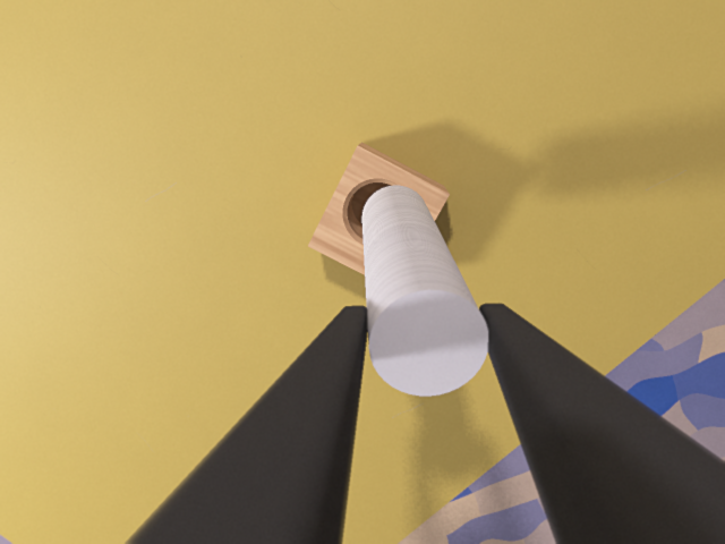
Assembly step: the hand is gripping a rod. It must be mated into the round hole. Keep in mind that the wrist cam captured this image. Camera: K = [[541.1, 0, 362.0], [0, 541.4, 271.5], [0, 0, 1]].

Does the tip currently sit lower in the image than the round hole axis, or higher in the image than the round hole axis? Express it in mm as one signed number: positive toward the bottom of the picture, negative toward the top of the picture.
-2

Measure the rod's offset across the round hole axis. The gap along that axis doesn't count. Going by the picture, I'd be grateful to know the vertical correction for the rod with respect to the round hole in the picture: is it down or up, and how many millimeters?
Down, 2 mm

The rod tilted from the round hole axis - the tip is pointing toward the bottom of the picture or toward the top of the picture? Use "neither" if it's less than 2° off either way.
Up

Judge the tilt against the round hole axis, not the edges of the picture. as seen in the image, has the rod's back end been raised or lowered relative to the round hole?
it's been lowered.

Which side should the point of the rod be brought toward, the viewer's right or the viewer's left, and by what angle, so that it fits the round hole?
The viewer's right, 4°

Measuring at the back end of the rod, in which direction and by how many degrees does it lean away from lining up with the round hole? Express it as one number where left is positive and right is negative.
-4°
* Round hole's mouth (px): [377, 213]
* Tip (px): [395, 218]
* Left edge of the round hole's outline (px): [346, 213]
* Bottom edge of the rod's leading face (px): [394, 249]
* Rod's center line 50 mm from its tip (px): [406, 259]
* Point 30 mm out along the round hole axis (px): [375, 226]

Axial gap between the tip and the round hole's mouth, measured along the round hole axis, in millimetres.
Unclear when looking along the axis: about 4 to 30 mm. A side view would settle it.
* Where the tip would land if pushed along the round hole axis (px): [395, 208]
